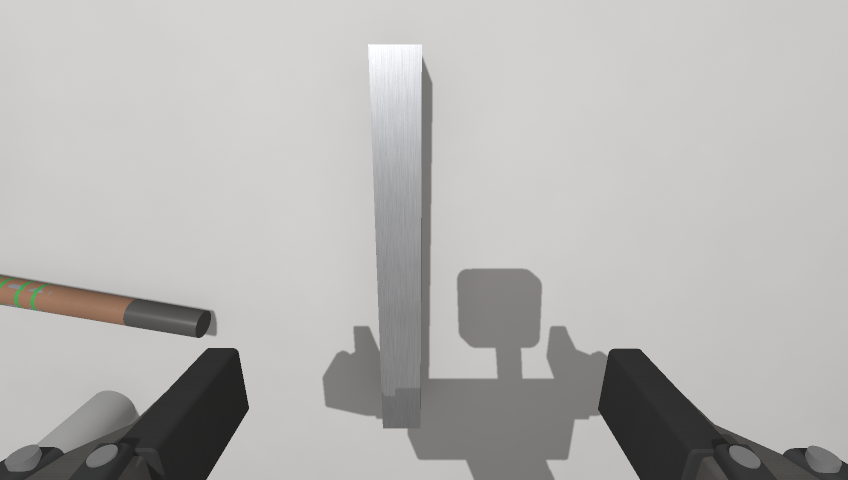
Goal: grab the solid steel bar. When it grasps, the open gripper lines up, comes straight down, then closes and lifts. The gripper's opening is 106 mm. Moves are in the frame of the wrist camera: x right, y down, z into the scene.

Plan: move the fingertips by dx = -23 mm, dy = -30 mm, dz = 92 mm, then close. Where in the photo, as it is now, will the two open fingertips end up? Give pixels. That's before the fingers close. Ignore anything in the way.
(286, 261) and (479, 261)

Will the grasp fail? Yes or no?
No

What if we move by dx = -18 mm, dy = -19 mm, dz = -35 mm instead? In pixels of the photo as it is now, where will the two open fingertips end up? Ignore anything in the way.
(64, 350) and (598, 351)

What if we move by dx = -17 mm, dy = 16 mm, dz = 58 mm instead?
(270, 365) and (502, 365)

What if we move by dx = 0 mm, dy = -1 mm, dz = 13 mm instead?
(264, 361) and (582, 361)

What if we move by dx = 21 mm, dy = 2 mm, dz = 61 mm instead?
(354, 334) and (582, 334)

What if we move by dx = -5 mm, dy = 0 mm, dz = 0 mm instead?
(228, 379) and (585, 380)

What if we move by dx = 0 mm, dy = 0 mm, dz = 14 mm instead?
(265, 363) and (582, 363)
